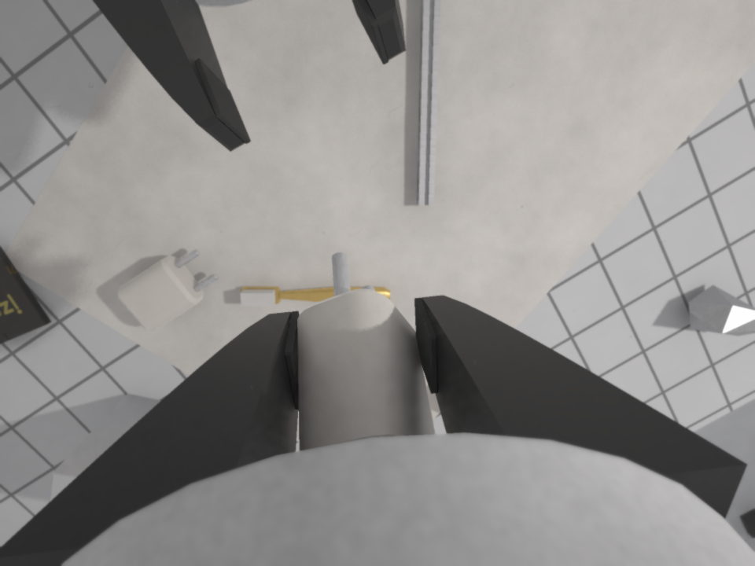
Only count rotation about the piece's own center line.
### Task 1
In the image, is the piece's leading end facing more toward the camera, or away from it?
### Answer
Away

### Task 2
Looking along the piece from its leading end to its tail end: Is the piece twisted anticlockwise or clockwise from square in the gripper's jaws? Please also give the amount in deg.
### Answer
Clockwise, 22.7 degrees

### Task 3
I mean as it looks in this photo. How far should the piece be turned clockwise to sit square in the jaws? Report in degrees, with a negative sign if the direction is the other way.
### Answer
22.7
